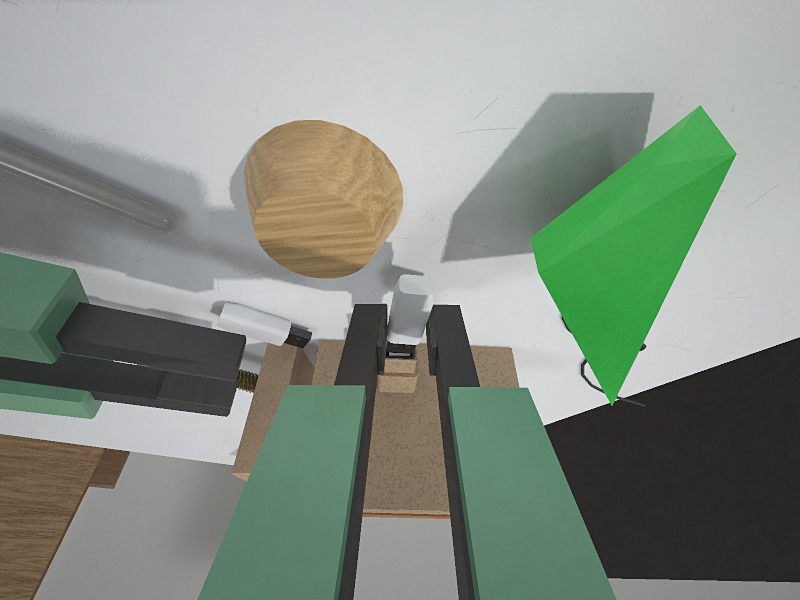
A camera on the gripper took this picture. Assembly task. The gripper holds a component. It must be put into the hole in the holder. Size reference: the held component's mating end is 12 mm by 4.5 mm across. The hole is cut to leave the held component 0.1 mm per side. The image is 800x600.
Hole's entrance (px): (399,351)
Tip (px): (400,348)
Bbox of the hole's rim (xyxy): [385, 346, 413, 356]
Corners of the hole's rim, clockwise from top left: (386,346), (413,347), (413,356), (385,355)
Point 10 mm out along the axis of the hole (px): (400,340)
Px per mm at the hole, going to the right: 2.2
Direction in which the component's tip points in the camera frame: [-0.13, 0.60, 0.79]
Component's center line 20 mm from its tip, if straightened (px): (403,323)
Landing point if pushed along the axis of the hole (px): (399,353)
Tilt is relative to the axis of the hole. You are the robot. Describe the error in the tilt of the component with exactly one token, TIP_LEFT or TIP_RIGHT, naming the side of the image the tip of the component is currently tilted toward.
TIP_LEFT
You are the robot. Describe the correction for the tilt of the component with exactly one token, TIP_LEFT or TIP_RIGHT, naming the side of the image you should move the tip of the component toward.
TIP_RIGHT
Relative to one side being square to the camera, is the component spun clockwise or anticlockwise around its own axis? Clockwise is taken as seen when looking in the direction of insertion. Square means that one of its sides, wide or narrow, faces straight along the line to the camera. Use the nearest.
Anticlockwise
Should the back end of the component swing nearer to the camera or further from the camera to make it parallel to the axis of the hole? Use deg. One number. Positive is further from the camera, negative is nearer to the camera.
0
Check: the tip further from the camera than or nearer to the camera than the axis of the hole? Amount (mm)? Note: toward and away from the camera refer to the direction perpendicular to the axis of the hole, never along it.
0.7 mm nearer
